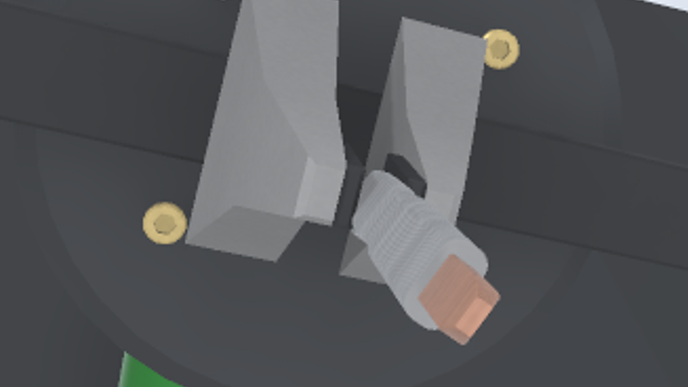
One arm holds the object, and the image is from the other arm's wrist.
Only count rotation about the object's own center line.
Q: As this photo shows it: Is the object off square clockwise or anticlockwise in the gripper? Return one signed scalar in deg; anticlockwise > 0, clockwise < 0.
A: -23

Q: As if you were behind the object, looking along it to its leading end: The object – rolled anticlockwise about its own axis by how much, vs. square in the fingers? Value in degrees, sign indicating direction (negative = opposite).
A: 23

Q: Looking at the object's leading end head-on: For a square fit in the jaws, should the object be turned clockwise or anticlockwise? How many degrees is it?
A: 23° anticlockwise

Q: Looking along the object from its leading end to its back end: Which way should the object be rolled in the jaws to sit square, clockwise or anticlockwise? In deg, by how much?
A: 23° anticlockwise
